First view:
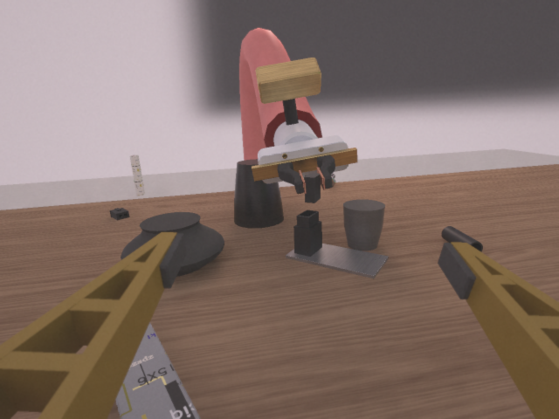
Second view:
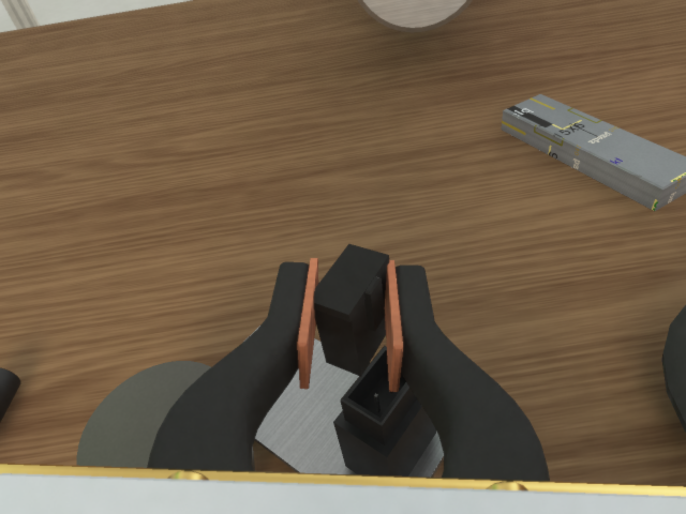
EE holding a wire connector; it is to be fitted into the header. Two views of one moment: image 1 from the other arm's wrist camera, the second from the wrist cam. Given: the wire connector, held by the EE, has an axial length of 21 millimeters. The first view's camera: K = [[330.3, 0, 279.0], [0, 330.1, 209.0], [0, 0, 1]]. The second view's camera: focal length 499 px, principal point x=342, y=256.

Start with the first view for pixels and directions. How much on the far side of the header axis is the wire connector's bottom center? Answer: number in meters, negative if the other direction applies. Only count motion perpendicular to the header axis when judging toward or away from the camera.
-0.0020

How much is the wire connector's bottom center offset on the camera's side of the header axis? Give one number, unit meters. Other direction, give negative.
0.0020

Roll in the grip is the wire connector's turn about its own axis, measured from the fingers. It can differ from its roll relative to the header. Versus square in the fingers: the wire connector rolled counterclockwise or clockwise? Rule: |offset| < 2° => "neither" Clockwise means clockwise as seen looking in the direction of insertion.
clockwise

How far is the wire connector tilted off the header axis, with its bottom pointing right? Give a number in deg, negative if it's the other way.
0

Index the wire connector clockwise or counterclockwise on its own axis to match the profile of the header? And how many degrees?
8° clockwise

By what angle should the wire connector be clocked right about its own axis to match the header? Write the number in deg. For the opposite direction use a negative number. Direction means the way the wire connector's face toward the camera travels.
-8

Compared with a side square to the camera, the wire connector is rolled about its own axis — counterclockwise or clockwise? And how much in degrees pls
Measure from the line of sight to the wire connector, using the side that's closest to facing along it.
19° clockwise

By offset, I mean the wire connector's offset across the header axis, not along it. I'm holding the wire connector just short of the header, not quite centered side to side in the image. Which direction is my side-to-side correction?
Leftward.
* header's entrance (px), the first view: x=307, y=213
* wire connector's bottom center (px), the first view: x=312, y=200
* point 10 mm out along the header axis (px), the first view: x=307, y=201
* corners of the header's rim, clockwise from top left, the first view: x=298, y=215, x=307, y=210, x=316, y=211, x=308, y=216
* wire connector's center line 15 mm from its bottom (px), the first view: x=312, y=182
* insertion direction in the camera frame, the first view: [0.04, 0.96, 0.29]
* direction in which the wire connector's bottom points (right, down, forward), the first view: [0.04, 0.96, 0.29]
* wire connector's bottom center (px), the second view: x=360, y=343
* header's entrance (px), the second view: x=382, y=382
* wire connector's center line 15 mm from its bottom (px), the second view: x=352, y=298
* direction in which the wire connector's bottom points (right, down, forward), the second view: [0.12, 0.72, 0.68]
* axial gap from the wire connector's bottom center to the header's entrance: 0.0114 m
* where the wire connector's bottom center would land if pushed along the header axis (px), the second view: x=365, y=373
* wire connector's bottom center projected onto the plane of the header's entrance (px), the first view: x=313, y=213

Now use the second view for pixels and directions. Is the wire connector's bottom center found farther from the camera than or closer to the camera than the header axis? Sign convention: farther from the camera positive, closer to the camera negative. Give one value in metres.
0.0030

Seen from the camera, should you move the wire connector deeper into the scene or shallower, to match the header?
Shallower

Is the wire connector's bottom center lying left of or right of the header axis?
left

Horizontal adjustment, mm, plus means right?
3.8 mm
